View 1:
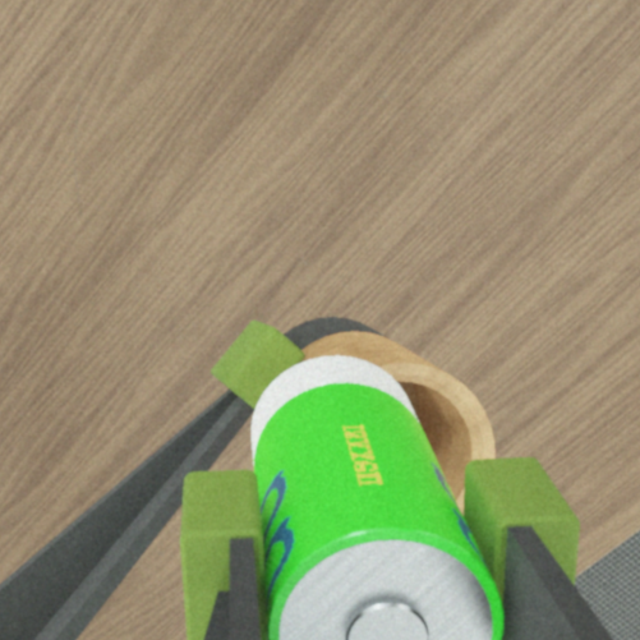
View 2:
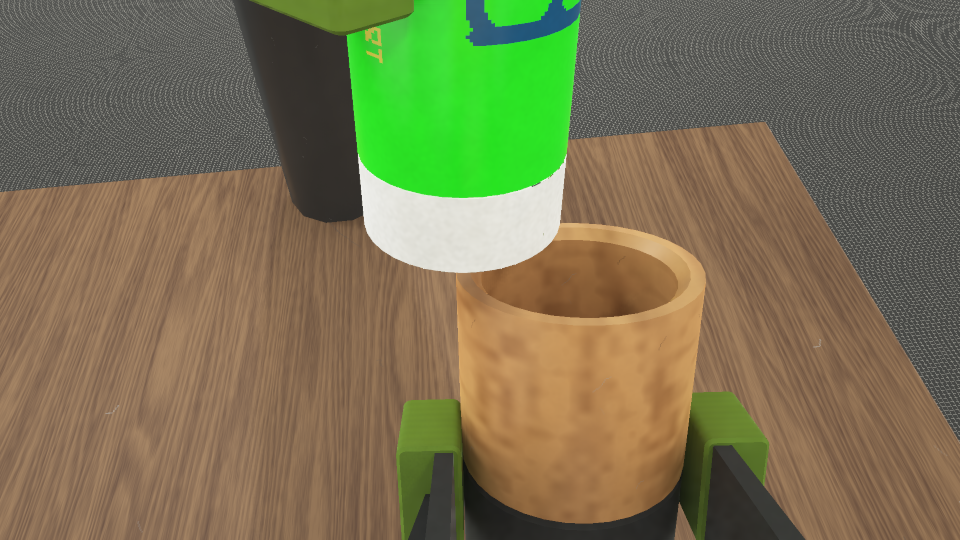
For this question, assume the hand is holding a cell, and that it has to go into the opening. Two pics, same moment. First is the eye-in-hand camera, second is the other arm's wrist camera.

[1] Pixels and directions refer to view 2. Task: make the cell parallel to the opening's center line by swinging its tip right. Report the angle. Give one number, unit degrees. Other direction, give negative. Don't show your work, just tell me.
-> 3

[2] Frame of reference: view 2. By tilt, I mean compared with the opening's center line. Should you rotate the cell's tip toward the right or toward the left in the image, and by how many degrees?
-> Toward the right, 3°

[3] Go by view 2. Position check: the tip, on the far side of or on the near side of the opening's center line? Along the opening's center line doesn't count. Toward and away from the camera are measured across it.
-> near side

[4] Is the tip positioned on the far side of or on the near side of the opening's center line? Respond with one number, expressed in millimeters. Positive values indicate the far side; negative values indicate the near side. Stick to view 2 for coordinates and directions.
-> -3.9

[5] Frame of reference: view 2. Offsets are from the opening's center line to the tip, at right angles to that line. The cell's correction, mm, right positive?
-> 16.0 mm

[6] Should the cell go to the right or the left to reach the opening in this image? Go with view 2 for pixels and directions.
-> The right

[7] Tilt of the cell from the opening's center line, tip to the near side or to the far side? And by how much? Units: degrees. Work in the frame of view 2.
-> 12° to the far side

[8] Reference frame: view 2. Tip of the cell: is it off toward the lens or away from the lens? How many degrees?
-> Away from the lens, 12°

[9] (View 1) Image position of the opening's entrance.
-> [398, 461]

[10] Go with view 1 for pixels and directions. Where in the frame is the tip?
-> [332, 430]

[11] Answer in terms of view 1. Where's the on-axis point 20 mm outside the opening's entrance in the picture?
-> [438, 502]

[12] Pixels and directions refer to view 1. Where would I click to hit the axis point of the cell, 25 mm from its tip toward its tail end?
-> [354, 512]

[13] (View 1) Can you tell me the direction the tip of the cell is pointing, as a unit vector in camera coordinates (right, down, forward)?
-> [0.01, -0.33, 0.94]

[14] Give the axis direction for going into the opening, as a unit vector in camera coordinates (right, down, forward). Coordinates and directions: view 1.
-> [-0.11, -0.16, 0.98]

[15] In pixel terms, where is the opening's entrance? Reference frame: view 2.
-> [578, 266]

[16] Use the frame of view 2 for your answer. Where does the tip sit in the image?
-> [462, 217]

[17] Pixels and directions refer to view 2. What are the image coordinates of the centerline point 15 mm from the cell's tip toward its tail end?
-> [462, 112]

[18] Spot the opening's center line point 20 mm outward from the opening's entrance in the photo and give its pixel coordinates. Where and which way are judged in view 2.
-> [583, 127]

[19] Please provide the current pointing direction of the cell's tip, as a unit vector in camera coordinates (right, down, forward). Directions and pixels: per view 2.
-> [-0.01, 0.80, 0.60]

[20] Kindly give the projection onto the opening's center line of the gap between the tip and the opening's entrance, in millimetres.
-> 9.0

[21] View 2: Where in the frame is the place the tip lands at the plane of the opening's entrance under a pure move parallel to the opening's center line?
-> [464, 277]

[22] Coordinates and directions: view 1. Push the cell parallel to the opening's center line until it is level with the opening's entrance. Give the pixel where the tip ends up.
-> [319, 415]

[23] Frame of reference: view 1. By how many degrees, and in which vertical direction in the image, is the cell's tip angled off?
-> 10° up

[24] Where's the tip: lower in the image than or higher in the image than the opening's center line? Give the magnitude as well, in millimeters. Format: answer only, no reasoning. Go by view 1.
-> 8.6 mm higher

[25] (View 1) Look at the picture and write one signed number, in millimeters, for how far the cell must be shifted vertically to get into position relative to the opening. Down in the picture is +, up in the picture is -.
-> +8.6 mm
